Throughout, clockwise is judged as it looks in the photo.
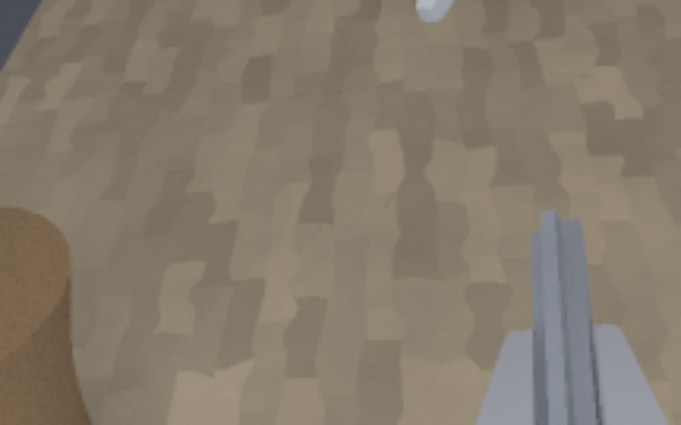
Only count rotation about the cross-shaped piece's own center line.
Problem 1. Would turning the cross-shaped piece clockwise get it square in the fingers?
Yes
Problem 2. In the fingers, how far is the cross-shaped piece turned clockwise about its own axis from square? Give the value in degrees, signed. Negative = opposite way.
-19
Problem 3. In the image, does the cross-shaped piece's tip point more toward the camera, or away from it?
Away
